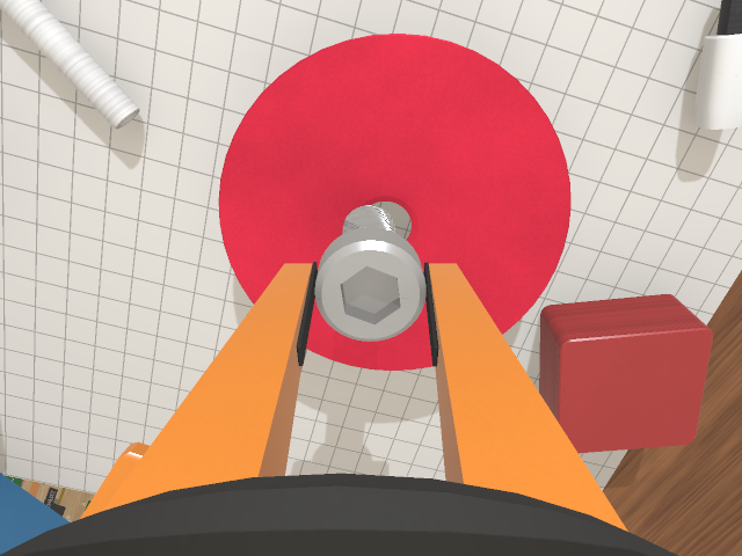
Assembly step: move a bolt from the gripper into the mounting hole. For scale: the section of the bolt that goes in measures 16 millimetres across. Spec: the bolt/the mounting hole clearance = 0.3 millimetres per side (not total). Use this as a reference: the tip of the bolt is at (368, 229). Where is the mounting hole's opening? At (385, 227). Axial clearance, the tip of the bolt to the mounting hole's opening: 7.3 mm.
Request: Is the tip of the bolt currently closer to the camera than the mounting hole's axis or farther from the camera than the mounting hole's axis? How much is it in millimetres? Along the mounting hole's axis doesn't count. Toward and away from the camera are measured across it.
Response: Closer, 2 mm
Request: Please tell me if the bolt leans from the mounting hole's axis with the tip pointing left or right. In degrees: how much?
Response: Left, 2 deg
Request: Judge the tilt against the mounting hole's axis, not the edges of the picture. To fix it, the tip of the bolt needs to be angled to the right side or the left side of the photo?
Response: It needs to be angled to the right side.
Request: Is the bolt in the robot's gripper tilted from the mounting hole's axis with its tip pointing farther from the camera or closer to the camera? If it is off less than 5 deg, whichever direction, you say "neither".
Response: neither
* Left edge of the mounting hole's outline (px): (358, 227)
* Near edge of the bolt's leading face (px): (369, 206)
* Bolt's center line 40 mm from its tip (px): (370, 284)
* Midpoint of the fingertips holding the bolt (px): (370, 271)
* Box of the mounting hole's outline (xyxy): [358, 202, 411, 252]
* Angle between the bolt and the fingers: 11 deg
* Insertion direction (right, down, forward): [0.01, -0.42, 0.91]
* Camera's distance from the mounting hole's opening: 16.7 cm
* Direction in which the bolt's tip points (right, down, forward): [-0.03, -0.40, 0.92]
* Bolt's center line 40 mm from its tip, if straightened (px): (364, 288)
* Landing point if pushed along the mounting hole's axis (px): (369, 221)
